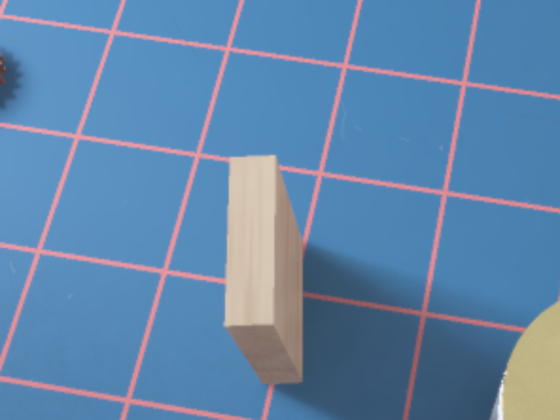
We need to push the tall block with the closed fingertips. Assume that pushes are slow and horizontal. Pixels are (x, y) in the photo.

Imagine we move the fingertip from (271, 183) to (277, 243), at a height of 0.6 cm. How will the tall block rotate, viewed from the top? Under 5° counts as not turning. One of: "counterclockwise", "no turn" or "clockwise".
no turn
